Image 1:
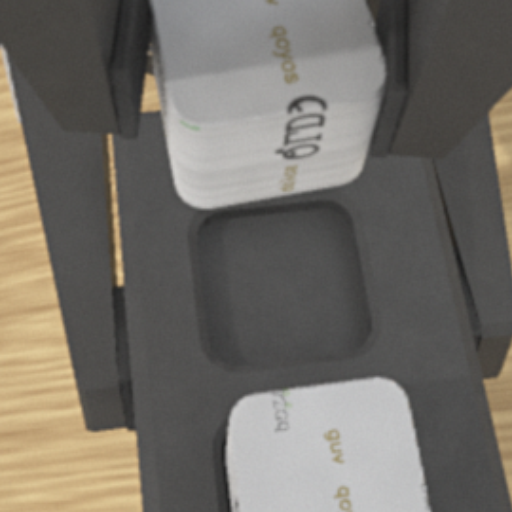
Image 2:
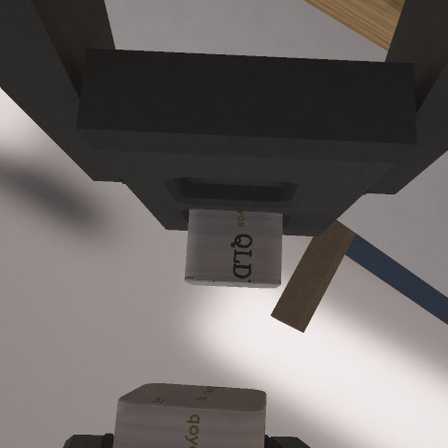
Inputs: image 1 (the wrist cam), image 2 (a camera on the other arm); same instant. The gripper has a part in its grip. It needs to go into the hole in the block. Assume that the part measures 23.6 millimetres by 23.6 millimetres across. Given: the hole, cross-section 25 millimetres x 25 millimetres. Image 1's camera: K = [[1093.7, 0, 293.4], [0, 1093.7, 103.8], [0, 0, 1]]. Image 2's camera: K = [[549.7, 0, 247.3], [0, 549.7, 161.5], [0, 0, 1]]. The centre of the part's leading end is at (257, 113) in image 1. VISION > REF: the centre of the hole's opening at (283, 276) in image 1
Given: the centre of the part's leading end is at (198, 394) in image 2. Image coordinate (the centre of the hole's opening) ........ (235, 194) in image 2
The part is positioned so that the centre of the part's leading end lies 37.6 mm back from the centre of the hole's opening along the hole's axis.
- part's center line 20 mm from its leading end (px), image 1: (263, 28)
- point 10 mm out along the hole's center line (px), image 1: (288, 253)
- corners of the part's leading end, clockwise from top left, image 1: (149, 48), (325, 21), (370, 180), (180, 214)
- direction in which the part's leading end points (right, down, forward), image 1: [-0.06, 0.48, 0.88]
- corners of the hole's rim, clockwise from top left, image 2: (168, 178), (302, 184), (290, 208), (181, 203)
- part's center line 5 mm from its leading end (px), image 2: (195, 425)
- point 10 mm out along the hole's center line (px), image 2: (233, 243)
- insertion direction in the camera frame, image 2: [0.04, -0.96, 0.26]
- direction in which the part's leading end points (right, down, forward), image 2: [0.05, -0.96, 0.26]
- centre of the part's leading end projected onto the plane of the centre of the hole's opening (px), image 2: (211, 184)
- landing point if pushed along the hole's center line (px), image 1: (246, 225)
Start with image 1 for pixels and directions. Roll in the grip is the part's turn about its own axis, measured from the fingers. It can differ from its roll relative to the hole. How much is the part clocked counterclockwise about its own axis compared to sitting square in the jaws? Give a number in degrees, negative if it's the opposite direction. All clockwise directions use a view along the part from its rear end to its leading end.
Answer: 16
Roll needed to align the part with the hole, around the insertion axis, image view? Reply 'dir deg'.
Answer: cw 4
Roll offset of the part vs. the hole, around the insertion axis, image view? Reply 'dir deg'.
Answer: ccw 4
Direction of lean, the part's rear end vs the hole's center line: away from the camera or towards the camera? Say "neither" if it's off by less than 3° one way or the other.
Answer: neither
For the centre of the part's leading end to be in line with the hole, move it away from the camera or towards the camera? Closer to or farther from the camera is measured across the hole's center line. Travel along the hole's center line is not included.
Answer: towards
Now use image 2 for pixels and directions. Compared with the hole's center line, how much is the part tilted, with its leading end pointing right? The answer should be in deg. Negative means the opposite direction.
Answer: 1
